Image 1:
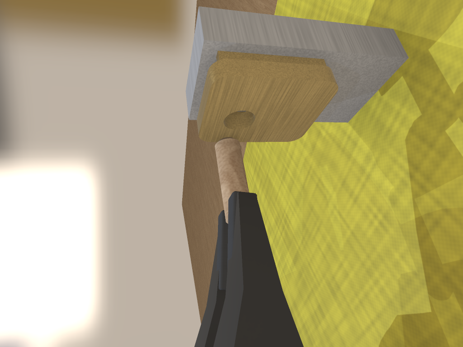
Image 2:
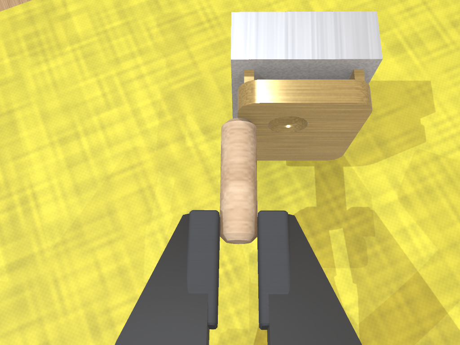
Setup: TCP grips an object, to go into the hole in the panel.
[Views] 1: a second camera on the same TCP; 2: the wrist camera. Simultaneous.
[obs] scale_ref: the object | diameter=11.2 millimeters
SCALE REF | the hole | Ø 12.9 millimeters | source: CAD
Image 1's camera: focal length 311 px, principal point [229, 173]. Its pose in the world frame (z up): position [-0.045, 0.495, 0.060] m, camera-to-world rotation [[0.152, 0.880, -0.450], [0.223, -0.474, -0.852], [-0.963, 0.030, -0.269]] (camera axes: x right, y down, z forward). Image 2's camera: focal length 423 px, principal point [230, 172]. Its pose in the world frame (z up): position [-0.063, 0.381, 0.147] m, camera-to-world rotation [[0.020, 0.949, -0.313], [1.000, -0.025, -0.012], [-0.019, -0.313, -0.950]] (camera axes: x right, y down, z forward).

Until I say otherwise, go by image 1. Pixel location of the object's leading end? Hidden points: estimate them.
[226, 141]

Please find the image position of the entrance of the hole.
[239, 120]

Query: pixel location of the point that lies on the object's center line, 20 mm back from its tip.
[233, 182]

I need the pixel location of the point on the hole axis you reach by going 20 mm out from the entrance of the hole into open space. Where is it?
[247, 164]

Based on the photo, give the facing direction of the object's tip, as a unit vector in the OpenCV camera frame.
[-0.15, -0.89, 0.42]

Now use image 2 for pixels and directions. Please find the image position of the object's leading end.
[238, 123]

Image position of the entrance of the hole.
[287, 124]

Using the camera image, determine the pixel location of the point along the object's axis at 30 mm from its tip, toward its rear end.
[238, 214]

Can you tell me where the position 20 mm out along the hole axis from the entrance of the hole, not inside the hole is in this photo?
[289, 184]

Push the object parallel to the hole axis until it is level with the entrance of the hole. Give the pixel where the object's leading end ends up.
[238, 122]

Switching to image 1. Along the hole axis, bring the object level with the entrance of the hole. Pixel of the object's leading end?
[226, 141]

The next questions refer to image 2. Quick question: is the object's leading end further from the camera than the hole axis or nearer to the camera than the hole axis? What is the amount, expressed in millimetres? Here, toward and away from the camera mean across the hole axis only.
nearer, 2.7 mm

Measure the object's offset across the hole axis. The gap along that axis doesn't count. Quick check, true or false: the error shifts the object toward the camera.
True

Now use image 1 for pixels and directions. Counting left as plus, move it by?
-6.9 mm

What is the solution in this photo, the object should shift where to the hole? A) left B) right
B
